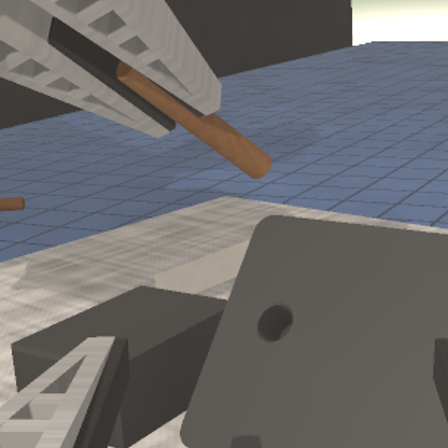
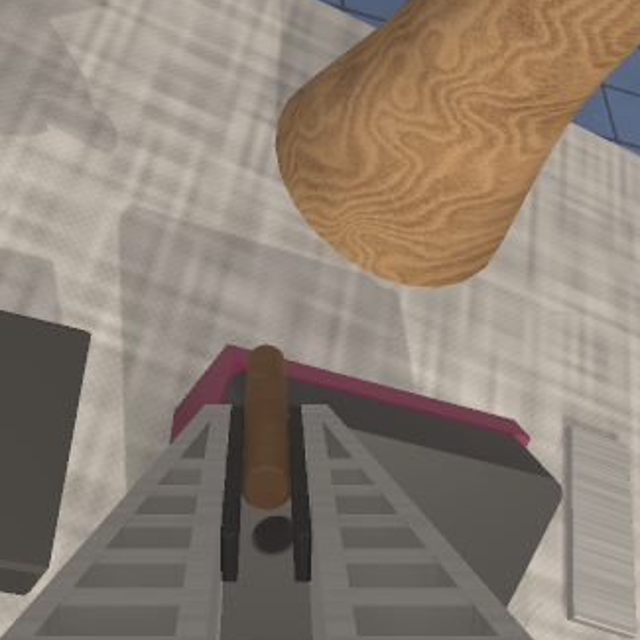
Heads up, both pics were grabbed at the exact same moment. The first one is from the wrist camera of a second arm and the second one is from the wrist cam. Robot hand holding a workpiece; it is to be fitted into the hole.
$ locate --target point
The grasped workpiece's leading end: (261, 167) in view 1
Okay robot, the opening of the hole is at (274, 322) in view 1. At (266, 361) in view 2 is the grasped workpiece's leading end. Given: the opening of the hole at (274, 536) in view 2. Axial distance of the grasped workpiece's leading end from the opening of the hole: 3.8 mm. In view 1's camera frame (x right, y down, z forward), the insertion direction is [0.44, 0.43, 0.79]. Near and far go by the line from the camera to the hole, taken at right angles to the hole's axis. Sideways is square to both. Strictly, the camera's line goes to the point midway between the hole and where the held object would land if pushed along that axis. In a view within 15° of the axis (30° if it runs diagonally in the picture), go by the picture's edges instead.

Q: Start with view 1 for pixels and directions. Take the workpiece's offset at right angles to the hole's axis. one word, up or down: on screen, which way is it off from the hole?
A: up
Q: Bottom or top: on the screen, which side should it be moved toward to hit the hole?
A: bottom
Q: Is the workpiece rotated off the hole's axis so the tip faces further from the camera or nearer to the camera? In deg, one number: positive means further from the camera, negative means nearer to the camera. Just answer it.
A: -8
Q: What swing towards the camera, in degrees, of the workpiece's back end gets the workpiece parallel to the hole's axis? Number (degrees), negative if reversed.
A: +8
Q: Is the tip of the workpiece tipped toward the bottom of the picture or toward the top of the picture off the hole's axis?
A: Up
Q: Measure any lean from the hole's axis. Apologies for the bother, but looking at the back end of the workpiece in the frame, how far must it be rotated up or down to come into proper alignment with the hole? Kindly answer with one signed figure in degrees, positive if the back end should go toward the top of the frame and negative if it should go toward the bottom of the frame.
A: +7°
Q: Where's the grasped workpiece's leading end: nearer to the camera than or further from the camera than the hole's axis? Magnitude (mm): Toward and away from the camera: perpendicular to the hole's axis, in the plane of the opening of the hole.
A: Further, 32.5 mm
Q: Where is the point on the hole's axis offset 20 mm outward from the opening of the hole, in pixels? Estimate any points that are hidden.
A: (231, 286)
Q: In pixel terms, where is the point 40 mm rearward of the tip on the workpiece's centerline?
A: (148, 81)
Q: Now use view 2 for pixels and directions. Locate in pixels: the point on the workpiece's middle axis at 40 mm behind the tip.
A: (266, 466)
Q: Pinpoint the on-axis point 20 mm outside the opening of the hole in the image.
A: (296, 597)
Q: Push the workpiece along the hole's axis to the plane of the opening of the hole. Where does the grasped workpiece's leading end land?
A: (262, 353)
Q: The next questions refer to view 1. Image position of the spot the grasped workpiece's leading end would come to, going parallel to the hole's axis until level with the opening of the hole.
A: (268, 175)
